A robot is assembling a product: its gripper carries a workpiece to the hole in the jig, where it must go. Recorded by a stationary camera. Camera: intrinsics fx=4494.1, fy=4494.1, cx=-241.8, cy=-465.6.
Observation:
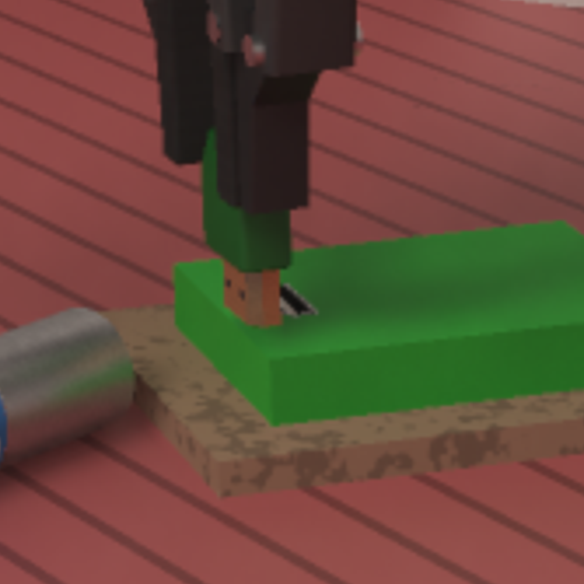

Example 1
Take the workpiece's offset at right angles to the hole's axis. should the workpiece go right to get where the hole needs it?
yes
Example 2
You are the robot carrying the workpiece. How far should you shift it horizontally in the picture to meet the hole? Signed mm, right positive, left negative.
+5.1 mm
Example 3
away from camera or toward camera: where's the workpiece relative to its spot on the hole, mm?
toward camera, 15.1 mm
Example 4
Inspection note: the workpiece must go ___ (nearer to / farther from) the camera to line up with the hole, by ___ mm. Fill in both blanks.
Farther from, 15.1 mm
